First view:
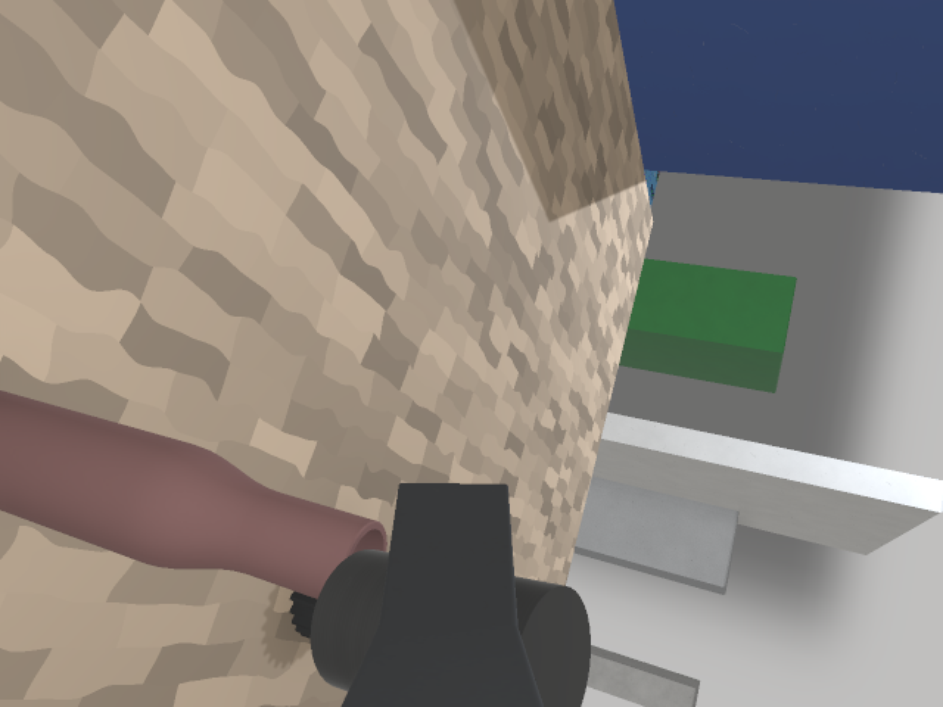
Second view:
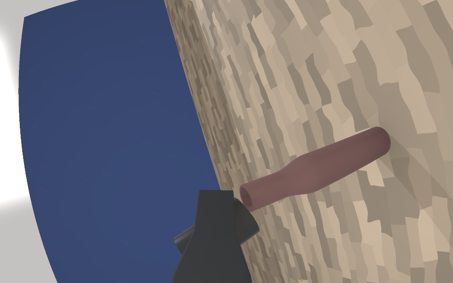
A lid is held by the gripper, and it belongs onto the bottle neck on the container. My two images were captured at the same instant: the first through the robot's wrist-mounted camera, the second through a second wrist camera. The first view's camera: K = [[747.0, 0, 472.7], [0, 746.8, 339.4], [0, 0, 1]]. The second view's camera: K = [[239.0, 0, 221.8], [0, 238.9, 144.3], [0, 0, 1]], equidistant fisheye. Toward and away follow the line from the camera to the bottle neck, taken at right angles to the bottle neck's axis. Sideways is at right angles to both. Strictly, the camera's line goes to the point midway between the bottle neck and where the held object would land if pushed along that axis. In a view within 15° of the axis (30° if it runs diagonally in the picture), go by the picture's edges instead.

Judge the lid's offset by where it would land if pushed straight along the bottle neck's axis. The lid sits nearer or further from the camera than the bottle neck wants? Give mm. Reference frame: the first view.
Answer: Nearer, 5.3 mm.
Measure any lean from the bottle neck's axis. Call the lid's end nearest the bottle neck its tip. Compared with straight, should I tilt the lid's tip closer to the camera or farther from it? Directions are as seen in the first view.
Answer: Closer to the camera.
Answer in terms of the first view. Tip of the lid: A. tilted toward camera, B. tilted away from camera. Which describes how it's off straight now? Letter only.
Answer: B
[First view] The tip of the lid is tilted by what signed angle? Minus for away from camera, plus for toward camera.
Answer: -16°
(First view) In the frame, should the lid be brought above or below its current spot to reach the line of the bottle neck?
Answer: Above
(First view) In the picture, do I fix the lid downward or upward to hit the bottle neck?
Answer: Fix it upward in the picture.
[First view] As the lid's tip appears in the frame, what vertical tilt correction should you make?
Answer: Tip tilted up
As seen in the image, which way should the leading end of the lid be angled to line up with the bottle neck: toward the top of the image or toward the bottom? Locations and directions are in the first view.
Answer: top
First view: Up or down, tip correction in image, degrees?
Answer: Up 4°
